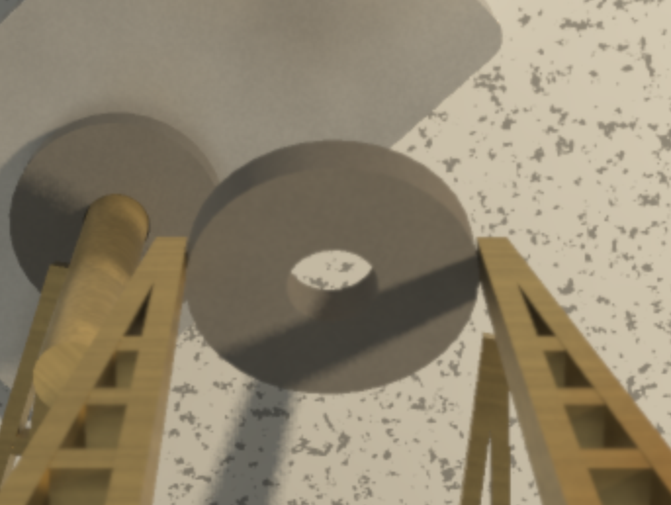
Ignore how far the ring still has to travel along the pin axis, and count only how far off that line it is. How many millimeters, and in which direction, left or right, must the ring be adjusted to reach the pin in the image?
32.4 mm, left
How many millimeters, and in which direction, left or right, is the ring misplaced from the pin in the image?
32.4 mm, right
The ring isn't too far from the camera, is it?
No, it isn't.
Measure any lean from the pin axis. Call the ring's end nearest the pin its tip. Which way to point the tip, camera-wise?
Away from the camera.
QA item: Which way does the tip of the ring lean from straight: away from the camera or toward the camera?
The tip leans 15.9° toward the camera.
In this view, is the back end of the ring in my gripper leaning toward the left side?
No
